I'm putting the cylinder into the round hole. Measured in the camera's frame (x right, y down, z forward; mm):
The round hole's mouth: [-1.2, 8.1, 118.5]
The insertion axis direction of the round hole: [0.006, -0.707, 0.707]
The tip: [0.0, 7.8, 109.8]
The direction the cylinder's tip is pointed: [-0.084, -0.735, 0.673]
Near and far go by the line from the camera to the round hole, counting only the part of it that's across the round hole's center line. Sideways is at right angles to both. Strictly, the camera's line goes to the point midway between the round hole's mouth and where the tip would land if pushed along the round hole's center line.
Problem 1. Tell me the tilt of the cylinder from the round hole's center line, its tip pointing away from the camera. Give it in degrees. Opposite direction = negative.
-2

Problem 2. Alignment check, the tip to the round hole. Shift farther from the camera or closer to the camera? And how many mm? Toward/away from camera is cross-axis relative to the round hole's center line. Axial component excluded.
farther, 6.3 mm

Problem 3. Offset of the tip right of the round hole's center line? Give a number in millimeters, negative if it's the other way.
1.2
